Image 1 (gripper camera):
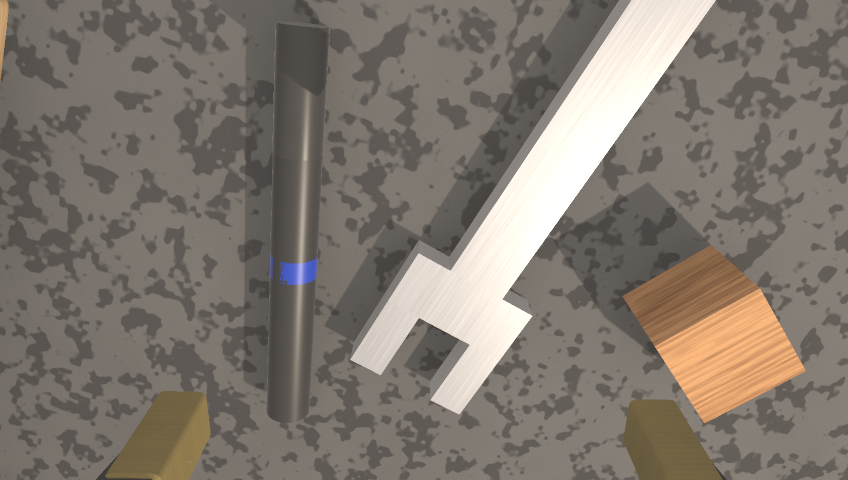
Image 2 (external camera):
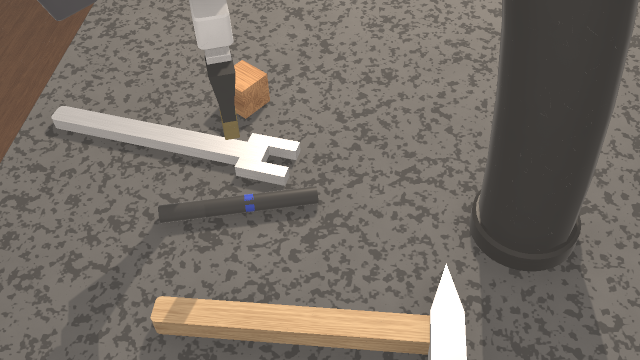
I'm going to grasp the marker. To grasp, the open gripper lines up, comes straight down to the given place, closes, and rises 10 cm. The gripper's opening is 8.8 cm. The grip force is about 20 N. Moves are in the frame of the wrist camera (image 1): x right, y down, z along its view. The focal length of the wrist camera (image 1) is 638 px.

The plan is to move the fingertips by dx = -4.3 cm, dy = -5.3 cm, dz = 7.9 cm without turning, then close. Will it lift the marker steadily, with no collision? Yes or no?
Yes

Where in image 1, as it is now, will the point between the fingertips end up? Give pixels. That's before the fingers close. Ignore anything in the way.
(292, 195)

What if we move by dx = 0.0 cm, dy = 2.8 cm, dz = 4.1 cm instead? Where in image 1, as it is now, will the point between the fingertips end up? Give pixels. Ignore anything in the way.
(419, 478)

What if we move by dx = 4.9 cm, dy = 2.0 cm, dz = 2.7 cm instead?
(611, 469)

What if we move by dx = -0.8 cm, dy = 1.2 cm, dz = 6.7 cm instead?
(393, 397)

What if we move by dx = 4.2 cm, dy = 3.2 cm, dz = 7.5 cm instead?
(546, 450)
